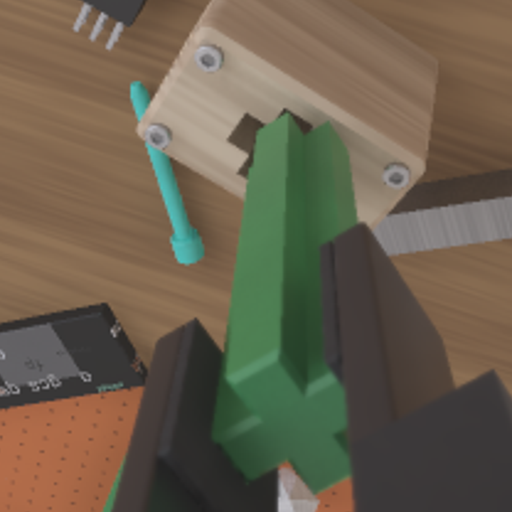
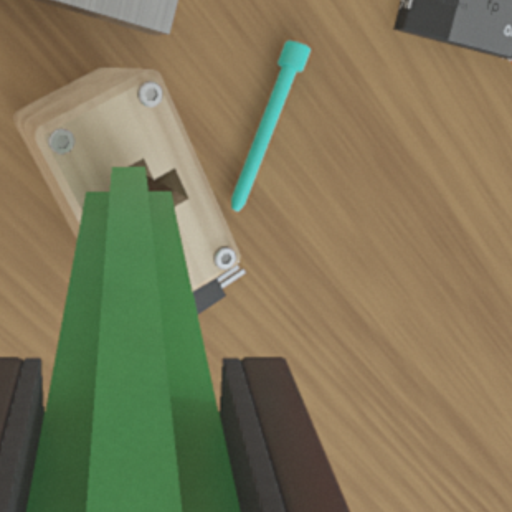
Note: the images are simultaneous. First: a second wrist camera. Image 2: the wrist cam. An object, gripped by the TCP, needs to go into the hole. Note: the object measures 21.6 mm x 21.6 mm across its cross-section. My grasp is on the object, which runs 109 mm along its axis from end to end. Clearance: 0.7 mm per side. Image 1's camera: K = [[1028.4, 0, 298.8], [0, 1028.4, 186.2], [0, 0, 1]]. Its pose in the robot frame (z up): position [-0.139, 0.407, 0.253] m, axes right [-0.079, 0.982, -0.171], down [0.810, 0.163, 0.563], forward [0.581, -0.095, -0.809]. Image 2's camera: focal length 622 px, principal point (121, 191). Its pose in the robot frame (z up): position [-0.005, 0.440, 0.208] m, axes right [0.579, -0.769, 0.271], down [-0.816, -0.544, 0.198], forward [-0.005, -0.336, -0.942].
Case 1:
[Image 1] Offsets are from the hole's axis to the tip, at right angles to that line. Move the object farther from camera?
Yes
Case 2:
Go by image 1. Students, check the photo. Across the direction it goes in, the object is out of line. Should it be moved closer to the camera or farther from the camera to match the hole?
Farther
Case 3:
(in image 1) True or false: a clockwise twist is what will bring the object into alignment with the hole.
False
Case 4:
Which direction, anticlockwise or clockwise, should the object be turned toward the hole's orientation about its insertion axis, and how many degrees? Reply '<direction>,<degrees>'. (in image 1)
anticlockwise,24.9
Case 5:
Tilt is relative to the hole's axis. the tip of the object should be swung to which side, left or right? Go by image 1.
right
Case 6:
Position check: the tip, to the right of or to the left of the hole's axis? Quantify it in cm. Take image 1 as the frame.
Right, 0.51 cm
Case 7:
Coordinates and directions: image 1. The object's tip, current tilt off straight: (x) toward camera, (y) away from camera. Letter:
y
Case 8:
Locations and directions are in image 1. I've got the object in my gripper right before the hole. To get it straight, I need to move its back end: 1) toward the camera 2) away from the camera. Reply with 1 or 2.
2
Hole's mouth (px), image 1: (277, 152)
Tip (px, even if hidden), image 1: (298, 158)
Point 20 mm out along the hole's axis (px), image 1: (260, 200)
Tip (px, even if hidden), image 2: (128, 206)
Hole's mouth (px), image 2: (145, 203)
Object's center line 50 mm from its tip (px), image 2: (129, 302)
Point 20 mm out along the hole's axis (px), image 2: (171, 222)
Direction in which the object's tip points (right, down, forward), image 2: [0.01, -0.32, 0.95]
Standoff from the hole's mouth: 0.56 cm
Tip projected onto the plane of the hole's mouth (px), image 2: (122, 201)
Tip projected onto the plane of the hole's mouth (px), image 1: (302, 145)
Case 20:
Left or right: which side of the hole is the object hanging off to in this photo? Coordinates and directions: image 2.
left
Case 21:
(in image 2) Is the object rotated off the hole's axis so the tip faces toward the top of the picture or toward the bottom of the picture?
Up
